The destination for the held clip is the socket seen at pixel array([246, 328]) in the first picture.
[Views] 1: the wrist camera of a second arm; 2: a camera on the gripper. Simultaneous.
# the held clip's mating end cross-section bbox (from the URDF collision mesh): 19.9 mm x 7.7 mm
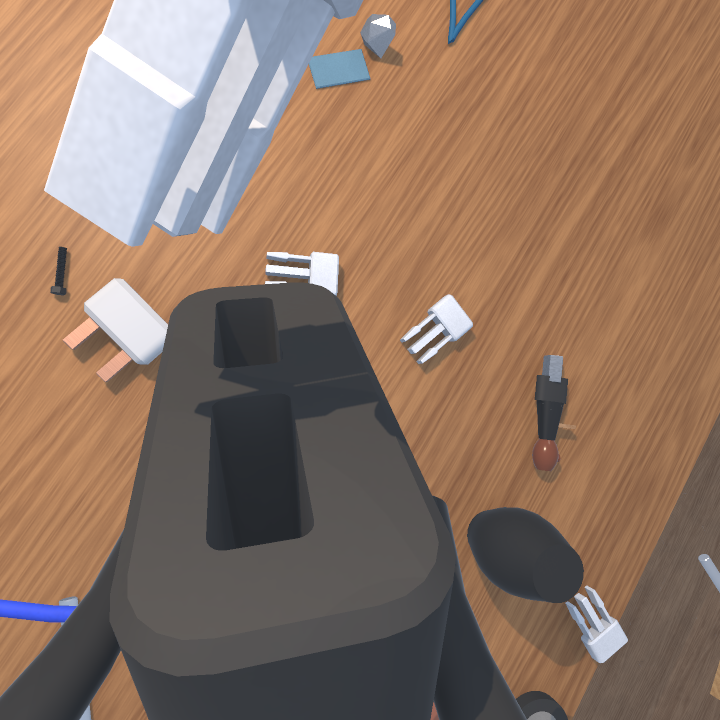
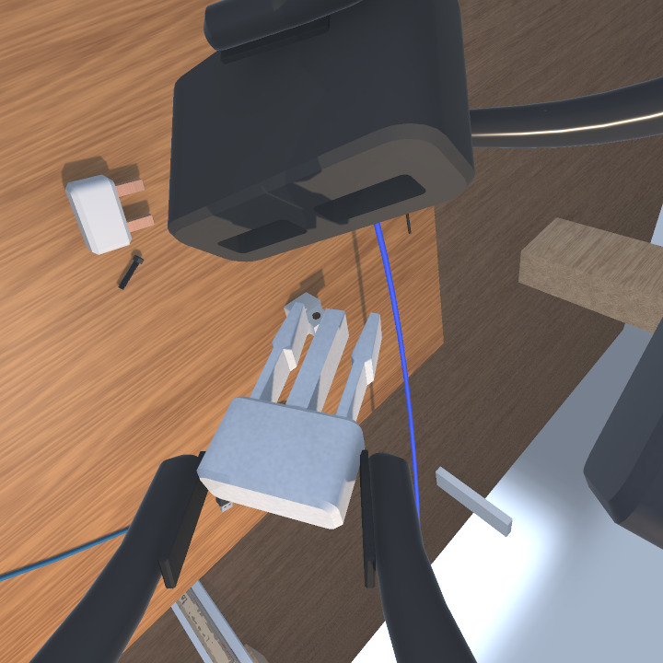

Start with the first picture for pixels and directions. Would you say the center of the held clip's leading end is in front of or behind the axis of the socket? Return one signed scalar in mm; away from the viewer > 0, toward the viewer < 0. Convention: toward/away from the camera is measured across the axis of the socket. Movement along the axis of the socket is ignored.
-14

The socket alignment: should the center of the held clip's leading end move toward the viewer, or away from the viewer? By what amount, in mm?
away, 14 mm

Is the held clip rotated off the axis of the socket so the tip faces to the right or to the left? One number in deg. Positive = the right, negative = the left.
-32

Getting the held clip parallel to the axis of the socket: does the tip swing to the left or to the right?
right

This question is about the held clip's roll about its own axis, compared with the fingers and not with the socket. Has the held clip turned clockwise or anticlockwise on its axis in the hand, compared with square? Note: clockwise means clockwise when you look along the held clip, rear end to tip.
anticlockwise

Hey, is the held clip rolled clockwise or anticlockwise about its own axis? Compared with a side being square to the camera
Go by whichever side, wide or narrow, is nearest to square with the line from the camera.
clockwise

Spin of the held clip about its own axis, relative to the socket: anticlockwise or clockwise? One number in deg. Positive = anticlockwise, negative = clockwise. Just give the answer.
-24

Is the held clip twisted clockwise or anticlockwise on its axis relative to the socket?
clockwise

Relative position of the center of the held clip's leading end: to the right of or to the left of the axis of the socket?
left

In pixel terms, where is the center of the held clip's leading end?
(149, 215)

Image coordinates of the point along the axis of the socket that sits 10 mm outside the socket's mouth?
(238, 258)

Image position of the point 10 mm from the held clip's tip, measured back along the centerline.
(195, 112)

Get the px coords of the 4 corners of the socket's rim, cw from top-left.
(216, 300), (271, 296), (284, 362), (213, 369)

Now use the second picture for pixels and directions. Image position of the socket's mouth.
(261, 237)

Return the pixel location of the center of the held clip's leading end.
(338, 320)

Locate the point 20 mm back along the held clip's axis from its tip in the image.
(306, 402)

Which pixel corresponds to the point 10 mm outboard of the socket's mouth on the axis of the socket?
(260, 281)

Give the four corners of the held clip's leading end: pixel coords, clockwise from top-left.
(294, 301), (380, 313), (382, 339), (301, 326)

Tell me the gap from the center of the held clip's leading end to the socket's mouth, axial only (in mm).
20 mm

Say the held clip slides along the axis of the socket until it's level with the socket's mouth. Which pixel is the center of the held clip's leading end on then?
(335, 230)

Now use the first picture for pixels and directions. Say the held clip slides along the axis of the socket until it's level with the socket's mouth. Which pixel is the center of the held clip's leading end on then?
(184, 393)
